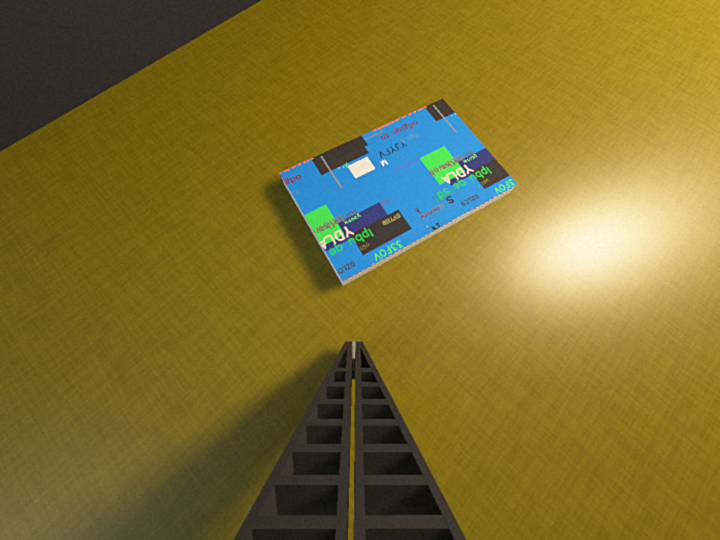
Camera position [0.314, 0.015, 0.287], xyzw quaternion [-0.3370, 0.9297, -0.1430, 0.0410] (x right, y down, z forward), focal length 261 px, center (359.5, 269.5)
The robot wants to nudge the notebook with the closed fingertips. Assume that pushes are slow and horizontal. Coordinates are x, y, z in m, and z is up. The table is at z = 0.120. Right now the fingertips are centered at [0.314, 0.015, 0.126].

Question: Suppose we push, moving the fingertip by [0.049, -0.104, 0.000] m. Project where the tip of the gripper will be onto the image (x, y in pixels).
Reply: [395, 188]

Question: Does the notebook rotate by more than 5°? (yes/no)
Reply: yes

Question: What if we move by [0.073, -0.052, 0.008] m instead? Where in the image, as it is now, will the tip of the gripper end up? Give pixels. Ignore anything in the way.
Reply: [319, 211]
